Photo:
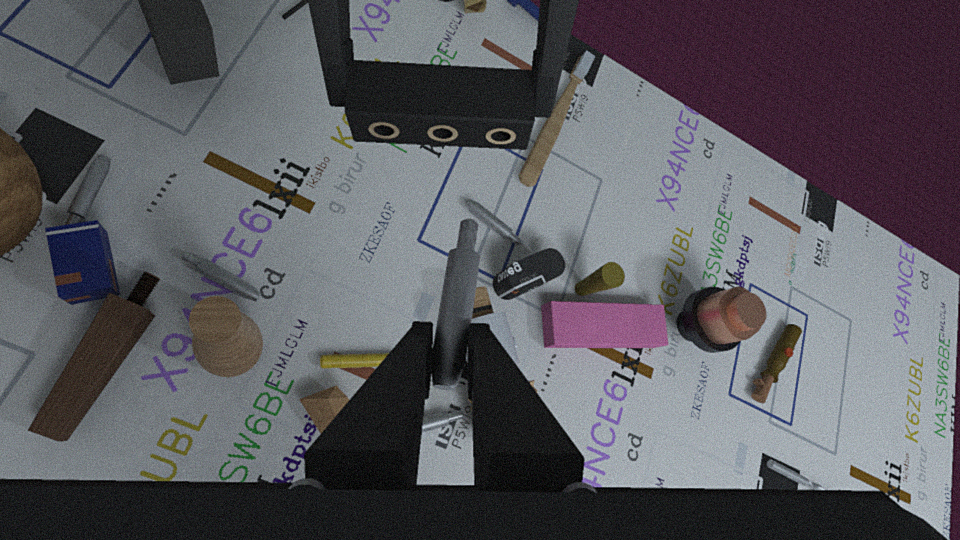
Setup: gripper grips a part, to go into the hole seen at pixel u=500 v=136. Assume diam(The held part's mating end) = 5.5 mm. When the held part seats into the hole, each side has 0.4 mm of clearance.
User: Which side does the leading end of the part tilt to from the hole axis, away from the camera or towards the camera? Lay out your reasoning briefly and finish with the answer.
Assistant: If it were straight, the part would be seen about 68° from end-on
It's seen about 62° from end-on
Its back end leans 68 - 62 = 6° towards the camera, so its leading end points away from the camera
So: away

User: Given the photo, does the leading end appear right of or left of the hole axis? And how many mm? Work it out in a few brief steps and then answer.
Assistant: Leading end at [469, 221], hole at [500, 136]
Gap along the axis ≈ 27.5 mm
Pushed straight in, it lands at [471, 139]
Its miss has a component of 28.7 px left
Scale that way ≈ 3.23 px/mm
Offset = 28.7 / 3.23 = 8.9 mm
So: left, 8.9 mm

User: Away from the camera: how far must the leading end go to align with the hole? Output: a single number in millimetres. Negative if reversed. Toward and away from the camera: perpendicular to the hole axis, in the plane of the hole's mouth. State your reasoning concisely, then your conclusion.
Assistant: Leading end at [469, 221], hole at [500, 136]
Gap along the axis ≈ 27.5 mm
Pushed straight in, it lands at [471, 139]
Its miss has a component of 3.7 px away from the camera
Scale that way ≈ 1.69 px/mm
Offset = 3.7 / 1.69 = 2.2 mm
So: -2.2

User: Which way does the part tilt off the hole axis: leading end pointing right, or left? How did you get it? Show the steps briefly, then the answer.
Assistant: Leading end at [469, 221]
30 mm back along its center line: [454, 316]
If it were straight, that would be at [466, 320]
The difference has a component of 11.7 px left
At about 3.59 px/mm, that's 11.7 / 3.59 = 3.3 mm
Its back end leans asin(3.3 / 30) = 6° that way, so its leading end points right
So: right
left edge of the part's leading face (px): [463, 220]
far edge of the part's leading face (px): [469, 224]
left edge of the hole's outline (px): [490, 136]
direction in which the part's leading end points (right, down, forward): [0.13, -0.91, 0.39]
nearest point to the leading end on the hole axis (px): [499, 219]
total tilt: 9°
